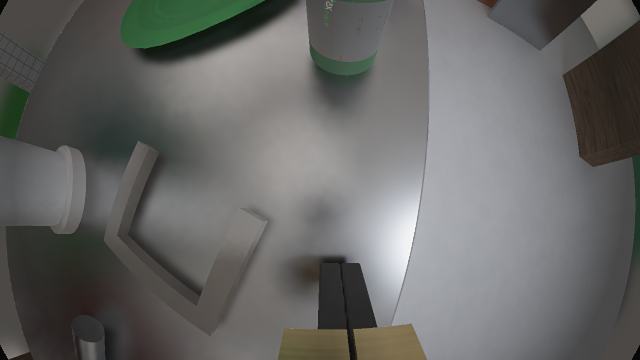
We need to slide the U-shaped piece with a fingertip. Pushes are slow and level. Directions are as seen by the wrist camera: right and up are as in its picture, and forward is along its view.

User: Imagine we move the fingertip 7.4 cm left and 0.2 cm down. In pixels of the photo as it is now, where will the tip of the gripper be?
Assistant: (210, 267)

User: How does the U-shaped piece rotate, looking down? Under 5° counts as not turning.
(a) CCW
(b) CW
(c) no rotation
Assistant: c

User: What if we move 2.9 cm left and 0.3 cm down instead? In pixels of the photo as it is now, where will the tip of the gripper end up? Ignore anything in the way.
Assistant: (285, 276)
